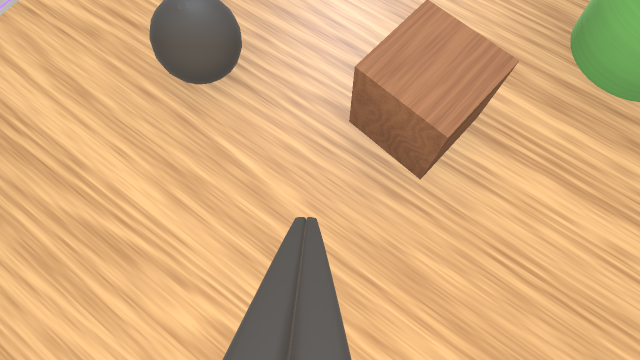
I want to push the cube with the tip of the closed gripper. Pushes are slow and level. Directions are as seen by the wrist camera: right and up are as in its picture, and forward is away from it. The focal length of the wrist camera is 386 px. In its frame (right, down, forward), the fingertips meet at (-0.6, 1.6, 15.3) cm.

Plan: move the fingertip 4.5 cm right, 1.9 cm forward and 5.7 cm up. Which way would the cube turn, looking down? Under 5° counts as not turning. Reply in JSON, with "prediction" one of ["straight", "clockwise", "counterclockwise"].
{"prediction": "clockwise"}
